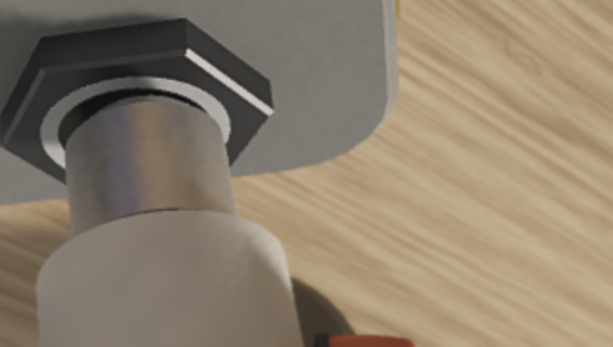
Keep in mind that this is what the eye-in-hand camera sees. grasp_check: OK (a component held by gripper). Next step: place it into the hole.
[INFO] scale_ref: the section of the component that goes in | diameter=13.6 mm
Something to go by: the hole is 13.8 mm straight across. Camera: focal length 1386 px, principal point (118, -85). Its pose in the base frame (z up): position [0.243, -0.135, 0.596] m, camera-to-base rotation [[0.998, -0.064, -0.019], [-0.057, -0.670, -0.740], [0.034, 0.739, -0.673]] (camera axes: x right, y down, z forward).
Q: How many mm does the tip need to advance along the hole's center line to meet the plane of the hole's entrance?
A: 2.1 mm
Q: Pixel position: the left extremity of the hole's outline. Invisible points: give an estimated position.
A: (57, 136)
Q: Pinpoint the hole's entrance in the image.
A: (135, 132)
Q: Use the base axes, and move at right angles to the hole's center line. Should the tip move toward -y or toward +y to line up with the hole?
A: -y
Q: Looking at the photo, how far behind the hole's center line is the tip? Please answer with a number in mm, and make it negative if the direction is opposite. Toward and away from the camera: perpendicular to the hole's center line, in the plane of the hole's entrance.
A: -3.7
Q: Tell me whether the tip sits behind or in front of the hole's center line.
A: in front
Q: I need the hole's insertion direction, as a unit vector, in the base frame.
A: [0.00, 0.00, -1.00]
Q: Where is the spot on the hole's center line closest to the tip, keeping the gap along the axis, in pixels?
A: (136, 152)
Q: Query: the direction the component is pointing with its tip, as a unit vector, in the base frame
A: [-0.07, -0.01, -1.00]
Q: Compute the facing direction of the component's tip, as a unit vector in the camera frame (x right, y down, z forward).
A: [-0.10, -0.73, 0.68]
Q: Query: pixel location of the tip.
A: (141, 128)
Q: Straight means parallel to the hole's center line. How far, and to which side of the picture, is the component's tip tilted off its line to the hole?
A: 4° to the left
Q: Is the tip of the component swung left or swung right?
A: It's swung left.
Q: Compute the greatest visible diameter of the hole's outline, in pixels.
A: 156 px
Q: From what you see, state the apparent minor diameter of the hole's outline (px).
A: 87 px
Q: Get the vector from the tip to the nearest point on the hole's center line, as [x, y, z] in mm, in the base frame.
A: [-0.6, -3.7, 0.0]
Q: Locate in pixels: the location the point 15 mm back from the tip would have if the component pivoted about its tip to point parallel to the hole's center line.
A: (150, 290)
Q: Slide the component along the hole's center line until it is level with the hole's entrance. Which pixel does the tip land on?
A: (140, 108)
